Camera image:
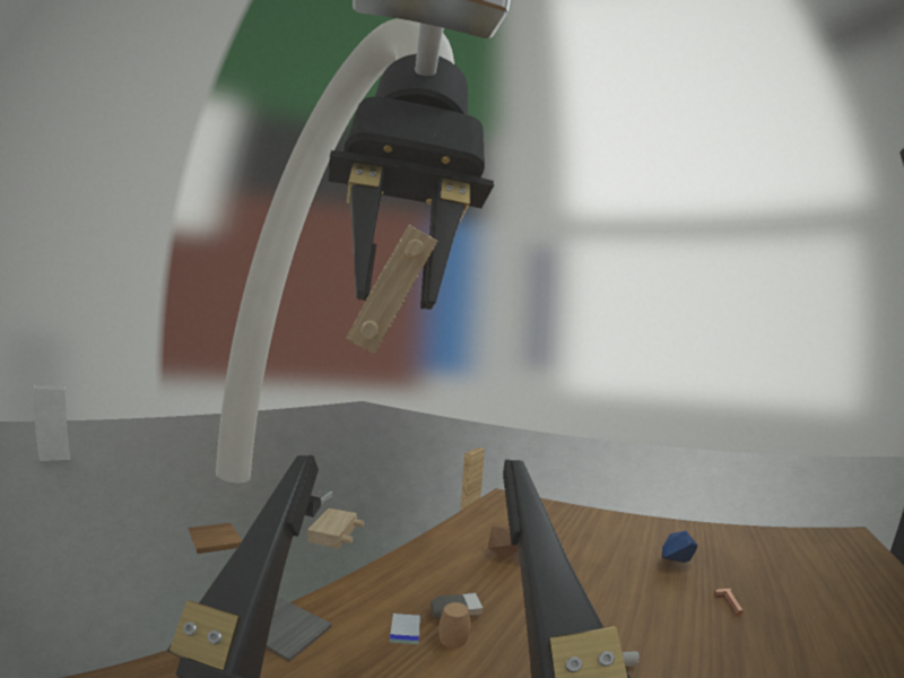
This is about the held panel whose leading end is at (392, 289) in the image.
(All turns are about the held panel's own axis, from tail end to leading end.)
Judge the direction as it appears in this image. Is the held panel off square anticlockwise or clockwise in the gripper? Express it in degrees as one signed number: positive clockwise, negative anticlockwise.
21
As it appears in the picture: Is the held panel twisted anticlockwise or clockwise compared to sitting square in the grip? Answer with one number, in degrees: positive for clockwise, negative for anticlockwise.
21
